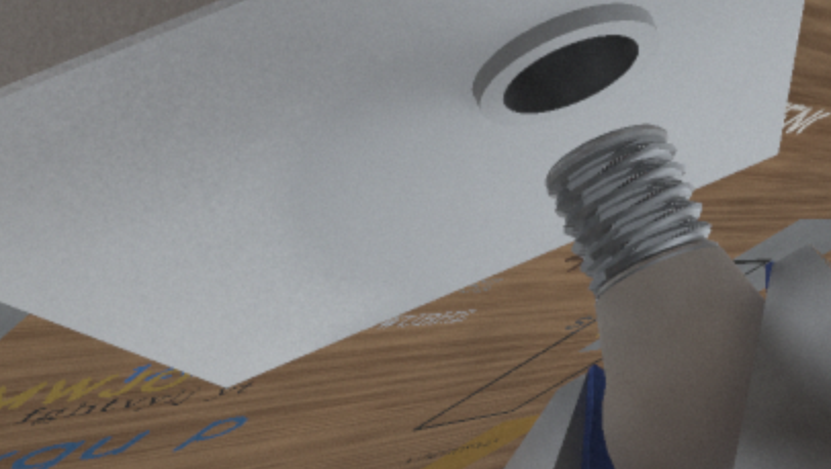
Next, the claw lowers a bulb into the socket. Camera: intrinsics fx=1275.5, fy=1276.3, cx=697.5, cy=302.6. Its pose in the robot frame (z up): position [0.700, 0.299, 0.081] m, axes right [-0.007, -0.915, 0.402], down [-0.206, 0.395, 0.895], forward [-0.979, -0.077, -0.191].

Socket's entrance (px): [571, 75]
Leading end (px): [605, 156]
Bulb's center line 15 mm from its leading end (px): [673, 310]
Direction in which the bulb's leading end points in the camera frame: [-0.40, -0.90, 0.19]
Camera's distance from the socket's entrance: 11.5 cm
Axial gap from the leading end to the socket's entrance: 8 mm
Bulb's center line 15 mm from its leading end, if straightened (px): [673, 310]
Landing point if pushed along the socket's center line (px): [569, 75]
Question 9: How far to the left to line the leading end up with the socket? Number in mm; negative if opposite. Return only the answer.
0
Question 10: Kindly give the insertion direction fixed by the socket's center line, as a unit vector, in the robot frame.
[0.00, 0.00, -1.00]
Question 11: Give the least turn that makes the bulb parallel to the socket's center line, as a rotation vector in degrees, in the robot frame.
[0, 0, 0]
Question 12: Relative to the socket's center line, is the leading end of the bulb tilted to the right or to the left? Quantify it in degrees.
0°
